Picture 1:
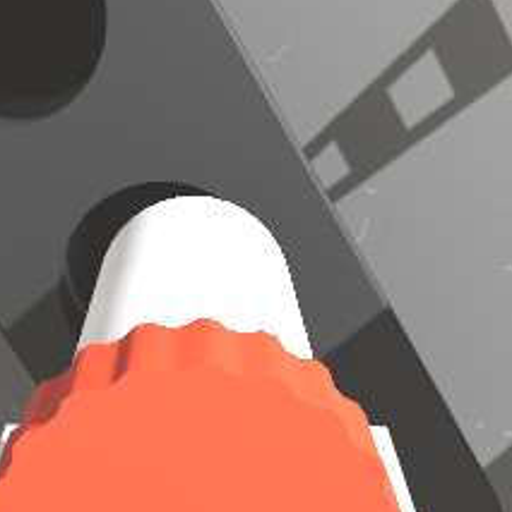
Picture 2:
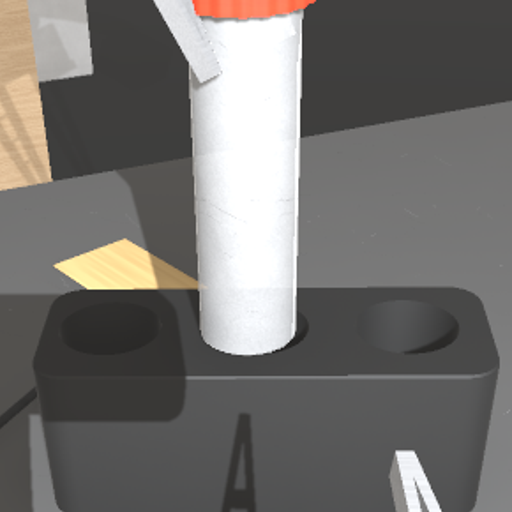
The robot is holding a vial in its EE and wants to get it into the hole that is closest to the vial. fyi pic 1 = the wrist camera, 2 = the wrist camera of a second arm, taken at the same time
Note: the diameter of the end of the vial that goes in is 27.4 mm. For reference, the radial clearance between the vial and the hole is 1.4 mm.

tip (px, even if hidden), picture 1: (194, 290)
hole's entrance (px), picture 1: (164, 287)
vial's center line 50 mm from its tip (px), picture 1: (194, 384)
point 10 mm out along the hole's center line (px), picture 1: (162, 302)
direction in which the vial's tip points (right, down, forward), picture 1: [-0.05, -0.35, 0.93]
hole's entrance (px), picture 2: (257, 326)
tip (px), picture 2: (248, 332)
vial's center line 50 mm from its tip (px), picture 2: (246, 164)
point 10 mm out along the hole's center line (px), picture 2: (257, 296)
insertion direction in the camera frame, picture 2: [0.03, 0.76, 0.65]
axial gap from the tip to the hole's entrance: 0.2 mm
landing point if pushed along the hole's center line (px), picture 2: (248, 333)
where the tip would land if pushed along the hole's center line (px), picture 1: (194, 290)
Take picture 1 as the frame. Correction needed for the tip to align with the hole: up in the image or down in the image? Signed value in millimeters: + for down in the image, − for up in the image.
-0.5
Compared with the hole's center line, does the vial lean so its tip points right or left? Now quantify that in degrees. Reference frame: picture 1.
0°
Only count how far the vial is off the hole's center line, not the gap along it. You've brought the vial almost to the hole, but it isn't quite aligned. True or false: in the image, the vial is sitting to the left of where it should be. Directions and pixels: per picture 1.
False
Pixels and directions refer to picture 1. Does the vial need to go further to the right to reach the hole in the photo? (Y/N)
N
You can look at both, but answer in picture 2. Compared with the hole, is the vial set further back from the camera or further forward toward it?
Further forward
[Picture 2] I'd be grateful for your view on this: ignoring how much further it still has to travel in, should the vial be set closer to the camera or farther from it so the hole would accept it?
farther
